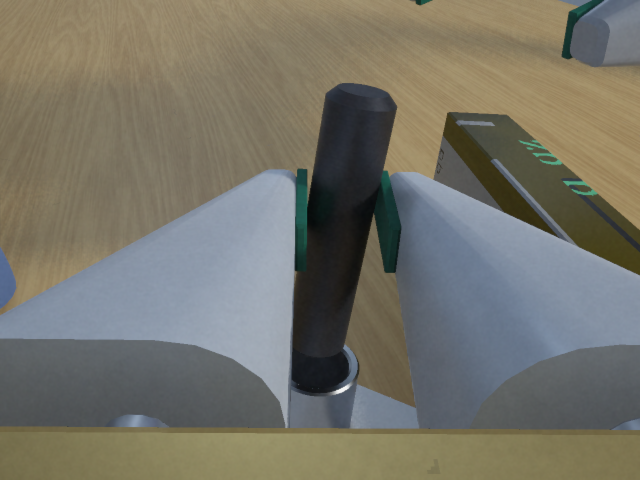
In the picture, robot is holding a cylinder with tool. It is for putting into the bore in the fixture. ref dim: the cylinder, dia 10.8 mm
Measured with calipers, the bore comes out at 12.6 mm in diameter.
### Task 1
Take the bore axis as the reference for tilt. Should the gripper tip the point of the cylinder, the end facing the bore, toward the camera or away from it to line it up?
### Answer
Away from it
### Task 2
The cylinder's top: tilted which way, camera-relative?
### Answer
Away from the camera.
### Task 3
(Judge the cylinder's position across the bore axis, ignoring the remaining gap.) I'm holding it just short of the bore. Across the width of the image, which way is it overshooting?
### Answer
To the left.
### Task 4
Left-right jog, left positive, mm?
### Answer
-0.7 mm
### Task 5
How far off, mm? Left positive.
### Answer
0.7 mm
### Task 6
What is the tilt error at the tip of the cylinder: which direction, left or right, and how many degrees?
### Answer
Left, 3.7°
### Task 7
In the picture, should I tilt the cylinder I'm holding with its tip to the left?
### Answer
No
